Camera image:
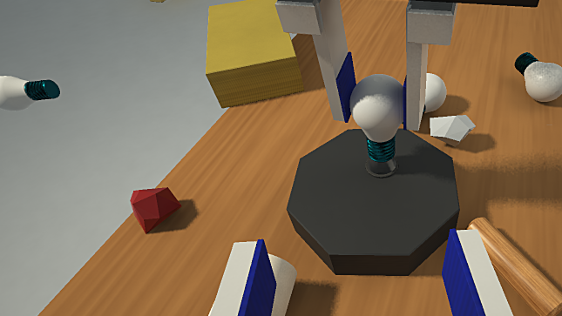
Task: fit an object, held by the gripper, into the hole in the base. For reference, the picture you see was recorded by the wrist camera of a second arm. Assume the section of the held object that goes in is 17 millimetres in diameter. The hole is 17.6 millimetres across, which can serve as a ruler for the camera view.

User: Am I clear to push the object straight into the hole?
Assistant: Yes. It's lined up and straight, so slide it straight in.

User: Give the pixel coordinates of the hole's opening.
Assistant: (381, 164)

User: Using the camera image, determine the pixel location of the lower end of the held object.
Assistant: (381, 153)

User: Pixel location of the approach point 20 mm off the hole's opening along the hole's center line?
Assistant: (380, 140)

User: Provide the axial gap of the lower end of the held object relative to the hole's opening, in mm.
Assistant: 9.7 mm

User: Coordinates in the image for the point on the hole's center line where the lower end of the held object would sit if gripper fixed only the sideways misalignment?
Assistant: (381, 153)

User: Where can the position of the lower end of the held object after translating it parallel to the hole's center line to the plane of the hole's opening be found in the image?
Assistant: (382, 164)
